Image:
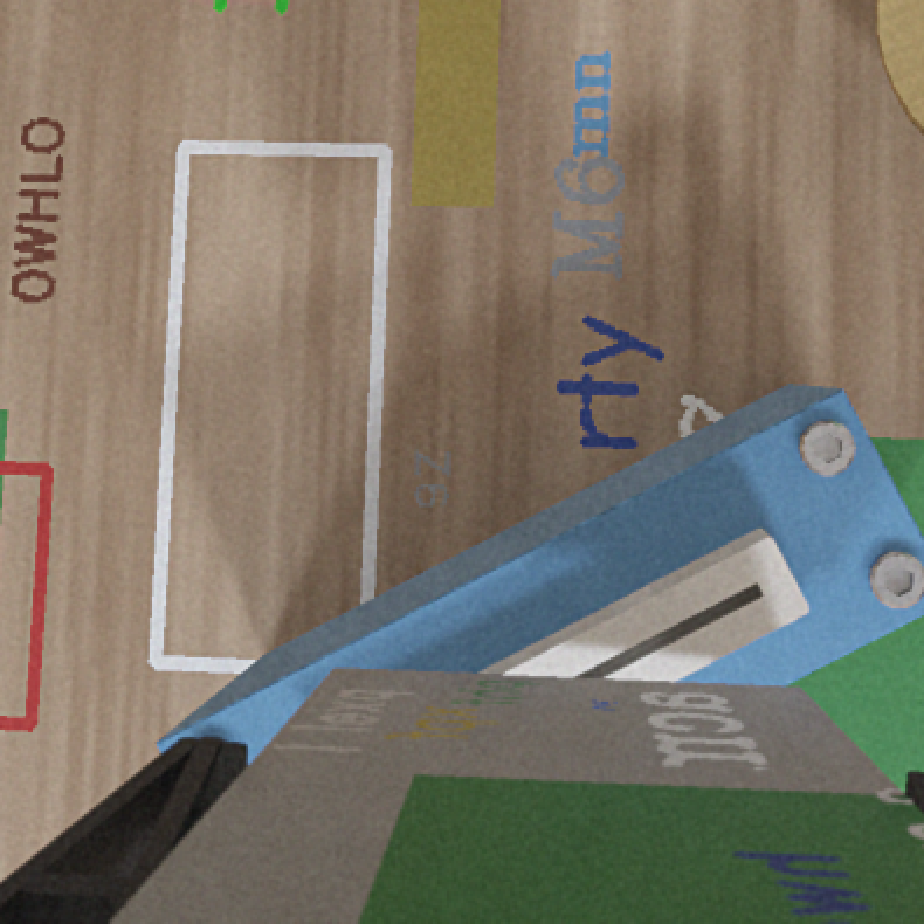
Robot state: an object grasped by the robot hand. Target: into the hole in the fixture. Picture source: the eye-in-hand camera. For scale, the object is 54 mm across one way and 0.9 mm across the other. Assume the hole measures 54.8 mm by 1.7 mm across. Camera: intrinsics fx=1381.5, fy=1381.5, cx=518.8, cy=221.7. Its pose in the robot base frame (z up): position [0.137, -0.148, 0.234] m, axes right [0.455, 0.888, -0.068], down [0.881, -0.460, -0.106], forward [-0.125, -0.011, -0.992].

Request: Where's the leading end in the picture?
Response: (565, 680)
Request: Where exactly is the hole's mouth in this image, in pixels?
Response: (555, 694)
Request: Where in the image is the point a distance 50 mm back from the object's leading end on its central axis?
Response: (574, 794)
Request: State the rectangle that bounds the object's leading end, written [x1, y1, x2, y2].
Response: [346, 667, 787, 693]
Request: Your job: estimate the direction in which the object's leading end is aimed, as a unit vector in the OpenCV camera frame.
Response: [0.02, 0.15, 0.99]
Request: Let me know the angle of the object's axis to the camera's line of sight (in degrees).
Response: 10 deg
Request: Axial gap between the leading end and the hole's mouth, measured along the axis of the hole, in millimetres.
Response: Can't tell exactly when looking along the axis: probably 0 to 17 mm. A look from the side would settle it.
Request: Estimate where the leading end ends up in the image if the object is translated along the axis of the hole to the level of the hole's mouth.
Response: (567, 673)
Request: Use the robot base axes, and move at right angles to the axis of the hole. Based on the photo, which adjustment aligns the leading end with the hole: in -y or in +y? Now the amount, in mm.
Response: -y, 2 mm
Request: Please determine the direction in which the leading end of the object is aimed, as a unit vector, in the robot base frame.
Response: [0.01, -0.06, -1.00]
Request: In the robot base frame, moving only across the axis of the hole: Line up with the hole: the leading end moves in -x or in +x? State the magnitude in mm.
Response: +x, 2 mm
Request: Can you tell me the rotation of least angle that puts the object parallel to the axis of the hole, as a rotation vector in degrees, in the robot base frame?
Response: [4, 1, 0]
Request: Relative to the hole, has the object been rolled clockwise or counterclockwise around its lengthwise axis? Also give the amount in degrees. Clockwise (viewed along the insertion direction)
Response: Clockwise, 29 deg
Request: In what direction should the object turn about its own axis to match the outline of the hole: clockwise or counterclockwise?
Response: Counterclockwise
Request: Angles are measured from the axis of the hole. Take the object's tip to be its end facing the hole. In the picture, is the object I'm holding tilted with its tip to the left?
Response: Yes
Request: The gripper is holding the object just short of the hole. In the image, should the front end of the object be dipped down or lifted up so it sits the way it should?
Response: up
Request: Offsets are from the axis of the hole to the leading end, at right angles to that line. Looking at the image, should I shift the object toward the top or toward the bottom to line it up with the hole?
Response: Shift it toward the bottom of the image.
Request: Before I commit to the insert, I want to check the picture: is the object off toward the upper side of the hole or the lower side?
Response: It's off toward the upper side in the picture.
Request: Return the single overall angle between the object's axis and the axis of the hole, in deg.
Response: 4 deg
